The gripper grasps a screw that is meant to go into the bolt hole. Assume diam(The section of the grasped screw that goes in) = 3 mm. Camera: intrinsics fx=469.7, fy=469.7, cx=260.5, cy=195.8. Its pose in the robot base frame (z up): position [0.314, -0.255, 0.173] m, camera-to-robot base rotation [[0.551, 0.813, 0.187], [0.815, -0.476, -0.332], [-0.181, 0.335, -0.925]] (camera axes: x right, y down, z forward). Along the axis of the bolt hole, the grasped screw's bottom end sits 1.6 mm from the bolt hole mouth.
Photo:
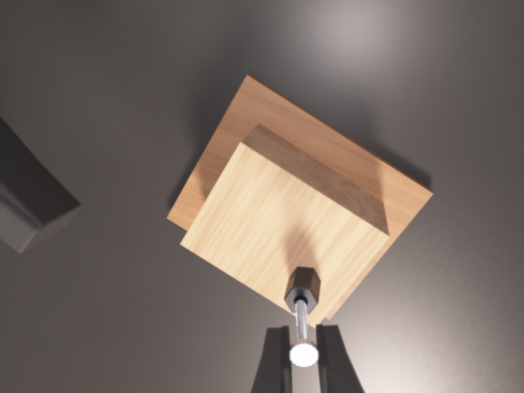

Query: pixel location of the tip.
(300, 304)

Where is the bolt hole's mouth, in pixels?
(300, 301)

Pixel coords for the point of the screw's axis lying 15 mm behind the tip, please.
(302, 336)

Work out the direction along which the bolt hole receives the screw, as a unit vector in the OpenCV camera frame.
[0.18, -0.34, 0.92]

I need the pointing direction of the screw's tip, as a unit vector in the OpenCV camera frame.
[0.04, -0.37, 0.93]

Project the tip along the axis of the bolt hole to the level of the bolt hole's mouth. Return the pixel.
(301, 301)

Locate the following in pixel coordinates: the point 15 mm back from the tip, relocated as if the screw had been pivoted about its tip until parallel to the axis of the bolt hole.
(295, 334)

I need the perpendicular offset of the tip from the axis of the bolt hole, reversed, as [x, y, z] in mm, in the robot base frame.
[0.0, -0.2, 0.0]

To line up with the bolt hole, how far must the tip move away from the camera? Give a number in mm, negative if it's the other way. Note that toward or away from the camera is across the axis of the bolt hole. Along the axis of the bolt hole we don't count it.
0

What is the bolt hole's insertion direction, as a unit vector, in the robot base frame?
[0.00, 0.00, -1.00]

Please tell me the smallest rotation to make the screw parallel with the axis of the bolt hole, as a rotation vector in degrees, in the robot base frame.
[6, -6, 0]

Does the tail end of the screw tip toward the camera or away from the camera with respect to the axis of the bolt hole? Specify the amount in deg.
0.9 degrees away

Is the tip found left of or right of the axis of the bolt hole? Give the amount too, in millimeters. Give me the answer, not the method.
0 mm
